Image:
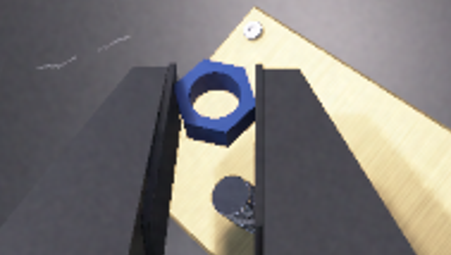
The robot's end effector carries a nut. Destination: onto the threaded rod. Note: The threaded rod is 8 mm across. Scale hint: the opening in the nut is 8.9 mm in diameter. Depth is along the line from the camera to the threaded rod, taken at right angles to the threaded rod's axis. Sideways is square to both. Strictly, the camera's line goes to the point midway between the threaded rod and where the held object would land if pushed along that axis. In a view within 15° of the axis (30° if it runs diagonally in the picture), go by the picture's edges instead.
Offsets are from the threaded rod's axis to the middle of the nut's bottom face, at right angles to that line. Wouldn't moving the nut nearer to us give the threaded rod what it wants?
Yes
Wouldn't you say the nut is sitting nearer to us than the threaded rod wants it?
No
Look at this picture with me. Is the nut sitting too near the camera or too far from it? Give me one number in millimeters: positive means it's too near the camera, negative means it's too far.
-9.0 mm
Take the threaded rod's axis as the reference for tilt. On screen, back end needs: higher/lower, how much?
Lower, 16°
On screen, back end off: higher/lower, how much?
Higher, 16°
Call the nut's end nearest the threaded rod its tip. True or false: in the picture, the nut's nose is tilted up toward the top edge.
False
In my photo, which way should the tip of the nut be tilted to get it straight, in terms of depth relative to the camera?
Toward the camera
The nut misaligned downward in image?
No
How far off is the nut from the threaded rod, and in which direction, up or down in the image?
10.0 mm up
